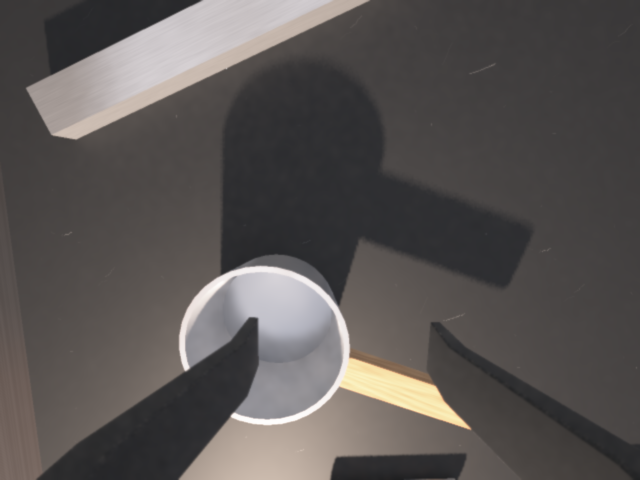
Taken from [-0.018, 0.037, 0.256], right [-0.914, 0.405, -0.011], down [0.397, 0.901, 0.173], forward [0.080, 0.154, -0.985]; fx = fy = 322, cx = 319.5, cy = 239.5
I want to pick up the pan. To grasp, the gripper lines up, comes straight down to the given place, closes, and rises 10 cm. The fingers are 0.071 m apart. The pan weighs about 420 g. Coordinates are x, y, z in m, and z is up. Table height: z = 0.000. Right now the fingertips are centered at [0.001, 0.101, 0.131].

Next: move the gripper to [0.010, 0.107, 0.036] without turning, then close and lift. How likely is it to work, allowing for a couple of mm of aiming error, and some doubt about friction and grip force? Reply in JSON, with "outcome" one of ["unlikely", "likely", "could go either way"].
{"outcome": "likely"}
